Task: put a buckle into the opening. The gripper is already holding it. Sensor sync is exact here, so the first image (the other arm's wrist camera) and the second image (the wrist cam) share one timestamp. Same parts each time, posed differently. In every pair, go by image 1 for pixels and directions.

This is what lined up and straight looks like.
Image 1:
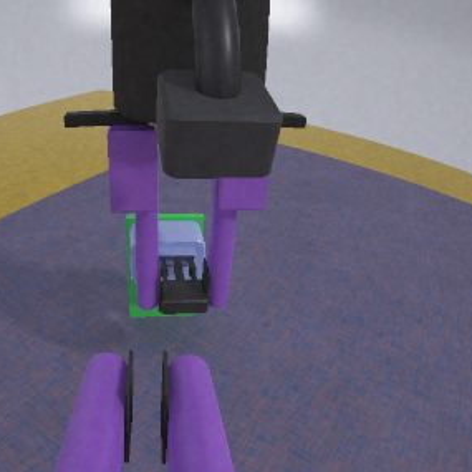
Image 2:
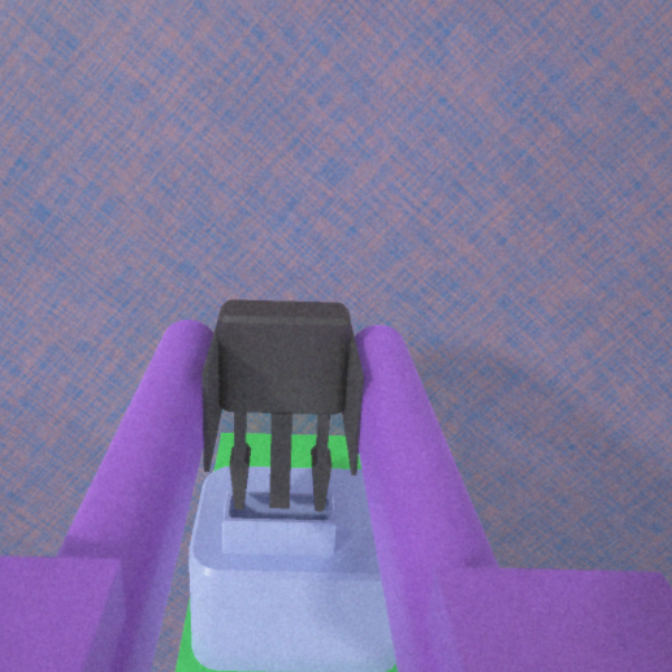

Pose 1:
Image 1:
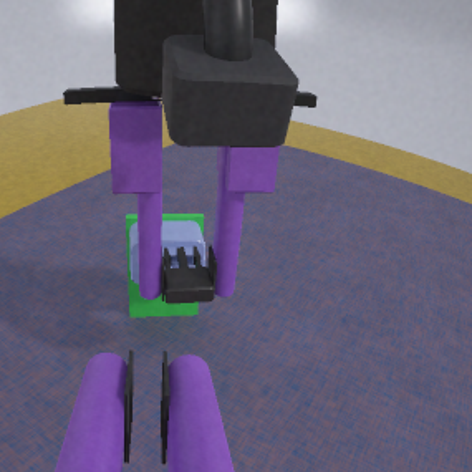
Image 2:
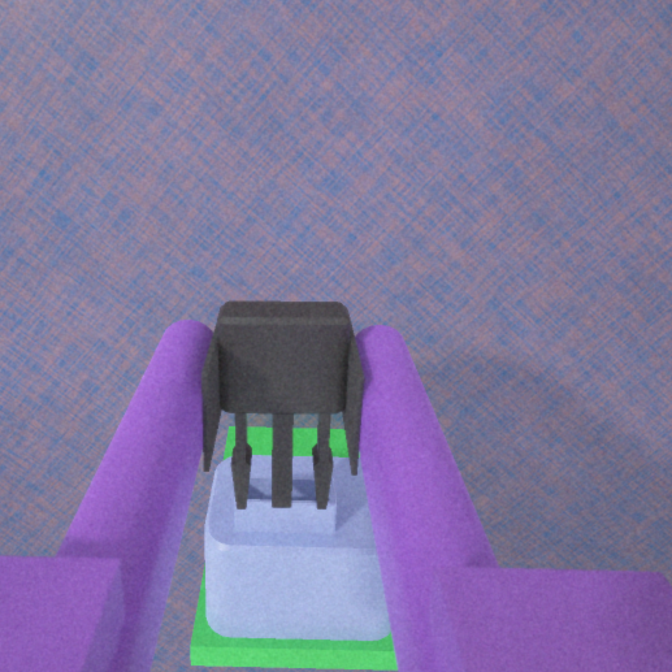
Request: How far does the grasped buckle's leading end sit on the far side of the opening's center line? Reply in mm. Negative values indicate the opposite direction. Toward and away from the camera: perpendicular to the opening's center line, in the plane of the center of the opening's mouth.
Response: -11

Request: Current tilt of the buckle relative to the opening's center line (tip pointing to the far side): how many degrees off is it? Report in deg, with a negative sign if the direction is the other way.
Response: 0

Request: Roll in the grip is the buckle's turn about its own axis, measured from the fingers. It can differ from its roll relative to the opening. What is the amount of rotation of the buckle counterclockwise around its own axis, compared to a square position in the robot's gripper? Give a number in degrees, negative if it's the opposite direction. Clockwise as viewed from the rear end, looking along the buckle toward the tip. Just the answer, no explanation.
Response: 1

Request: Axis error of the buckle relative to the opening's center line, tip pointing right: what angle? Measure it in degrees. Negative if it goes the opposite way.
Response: -1

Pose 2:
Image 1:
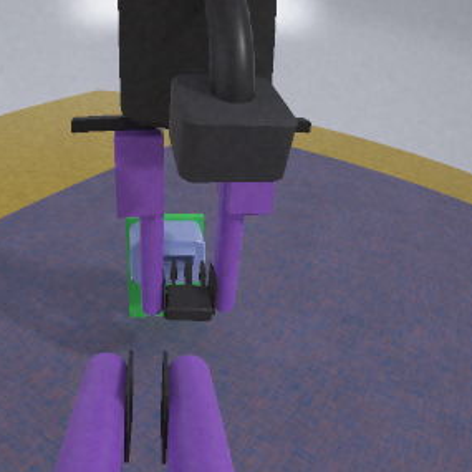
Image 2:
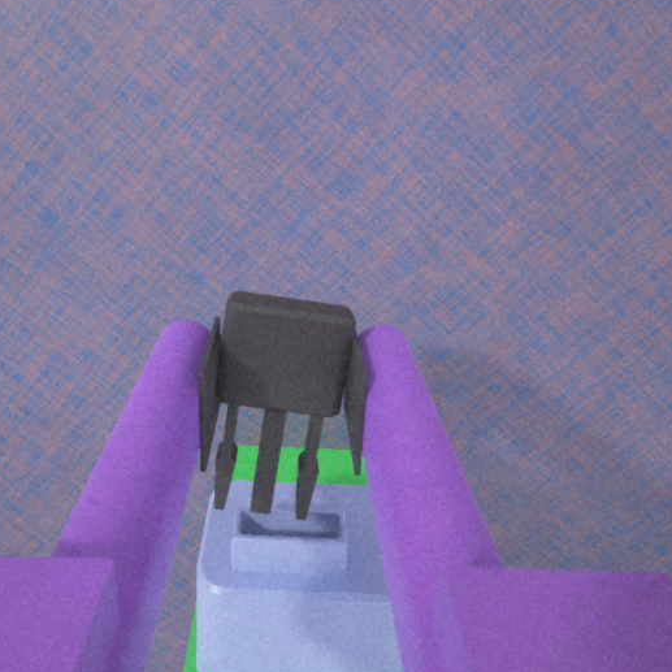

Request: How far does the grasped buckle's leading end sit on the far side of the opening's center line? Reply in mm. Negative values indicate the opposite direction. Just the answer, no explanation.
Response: 1

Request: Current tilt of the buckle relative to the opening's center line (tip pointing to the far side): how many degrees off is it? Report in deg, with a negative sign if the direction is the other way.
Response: -3

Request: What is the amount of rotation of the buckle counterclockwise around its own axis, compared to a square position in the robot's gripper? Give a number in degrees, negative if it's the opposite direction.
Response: 0

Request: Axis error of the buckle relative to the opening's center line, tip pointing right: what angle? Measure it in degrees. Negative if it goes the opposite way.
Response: 6

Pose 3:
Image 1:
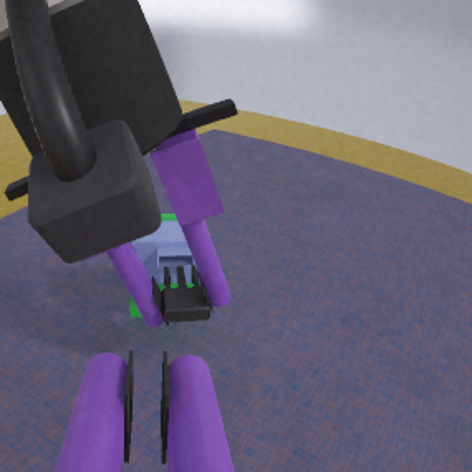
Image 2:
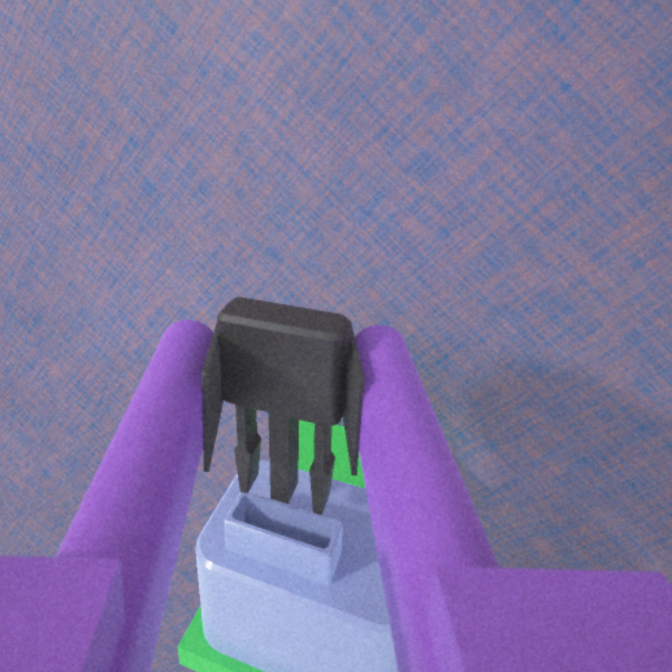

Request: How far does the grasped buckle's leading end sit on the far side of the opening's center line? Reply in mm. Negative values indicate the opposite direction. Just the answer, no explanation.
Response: 6

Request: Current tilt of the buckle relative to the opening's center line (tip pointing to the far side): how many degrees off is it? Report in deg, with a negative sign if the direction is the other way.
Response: 0

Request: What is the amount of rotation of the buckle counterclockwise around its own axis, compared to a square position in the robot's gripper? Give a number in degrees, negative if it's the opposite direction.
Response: -19

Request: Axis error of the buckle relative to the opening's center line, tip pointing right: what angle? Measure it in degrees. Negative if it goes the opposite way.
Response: 0

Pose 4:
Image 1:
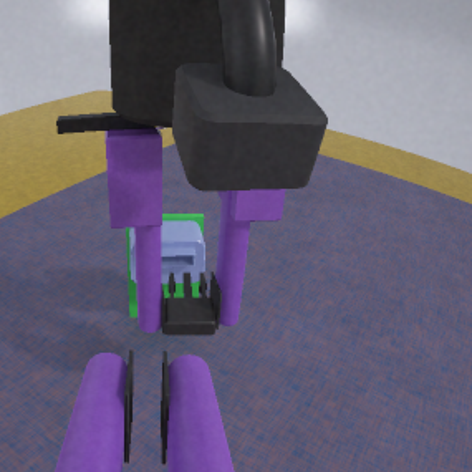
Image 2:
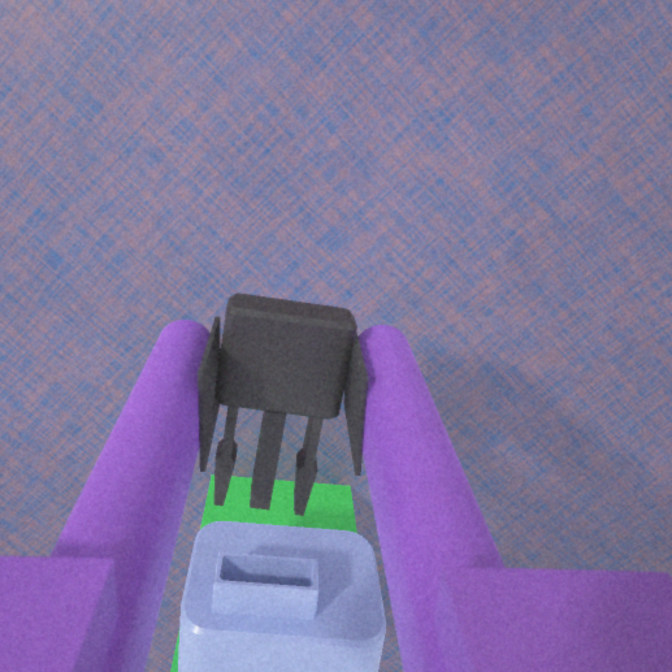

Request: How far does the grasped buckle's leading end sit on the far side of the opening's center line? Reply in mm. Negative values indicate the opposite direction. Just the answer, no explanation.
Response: -4

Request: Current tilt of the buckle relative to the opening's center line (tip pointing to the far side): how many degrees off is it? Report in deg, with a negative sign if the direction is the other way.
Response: 0

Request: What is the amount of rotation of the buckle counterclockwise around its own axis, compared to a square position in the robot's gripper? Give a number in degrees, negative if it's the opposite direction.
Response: 1

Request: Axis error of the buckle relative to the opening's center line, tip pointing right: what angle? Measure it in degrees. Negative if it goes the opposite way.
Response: 4
